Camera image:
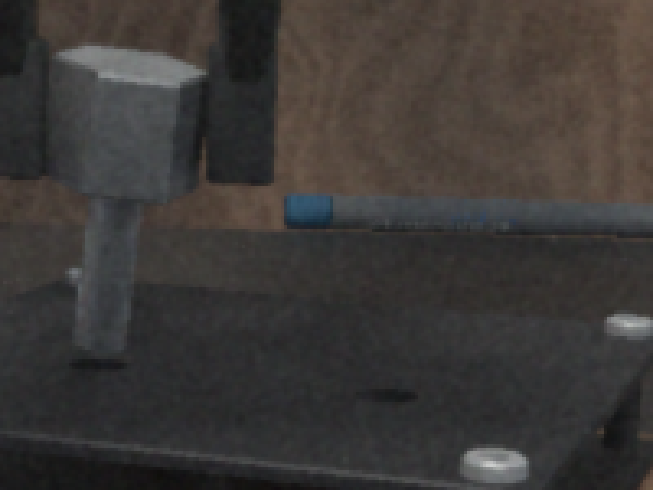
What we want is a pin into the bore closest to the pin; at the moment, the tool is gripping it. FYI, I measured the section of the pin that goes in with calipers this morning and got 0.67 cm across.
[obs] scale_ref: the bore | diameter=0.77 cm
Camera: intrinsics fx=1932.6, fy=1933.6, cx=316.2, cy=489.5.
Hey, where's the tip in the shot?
(98, 342)
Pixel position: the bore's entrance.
(98, 364)
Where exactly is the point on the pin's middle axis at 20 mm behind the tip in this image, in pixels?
(117, 191)
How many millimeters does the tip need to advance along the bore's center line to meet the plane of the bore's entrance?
2.8 mm
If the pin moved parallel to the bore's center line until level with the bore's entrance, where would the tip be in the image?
(98, 364)
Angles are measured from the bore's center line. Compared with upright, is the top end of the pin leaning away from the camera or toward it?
toward
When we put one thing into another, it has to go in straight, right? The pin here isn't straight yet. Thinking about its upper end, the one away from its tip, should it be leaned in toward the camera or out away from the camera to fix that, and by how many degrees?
Out away from the camera, 8 degrees.
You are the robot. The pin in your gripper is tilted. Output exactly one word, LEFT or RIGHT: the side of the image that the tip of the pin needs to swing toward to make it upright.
RIGHT
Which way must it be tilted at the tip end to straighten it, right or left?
right
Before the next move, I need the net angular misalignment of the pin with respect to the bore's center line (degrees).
10
